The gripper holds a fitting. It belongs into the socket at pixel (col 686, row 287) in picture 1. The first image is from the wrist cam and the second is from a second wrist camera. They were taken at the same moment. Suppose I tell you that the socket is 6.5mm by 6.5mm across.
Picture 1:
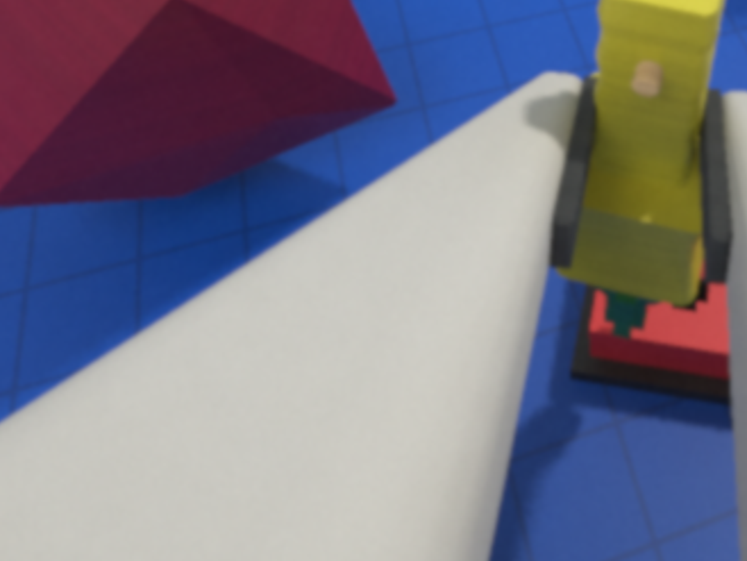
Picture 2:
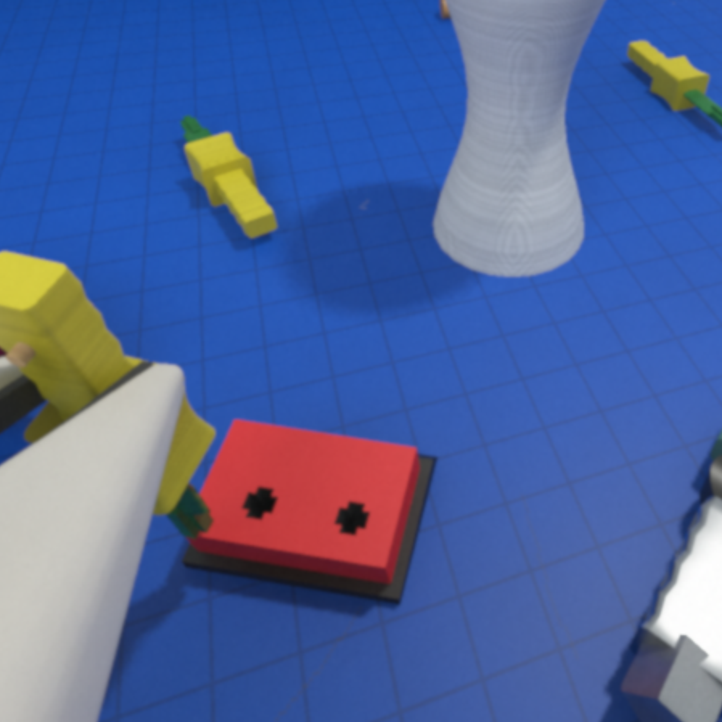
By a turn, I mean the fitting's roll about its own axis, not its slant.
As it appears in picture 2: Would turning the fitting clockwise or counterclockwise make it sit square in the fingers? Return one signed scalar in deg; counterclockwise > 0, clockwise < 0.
8
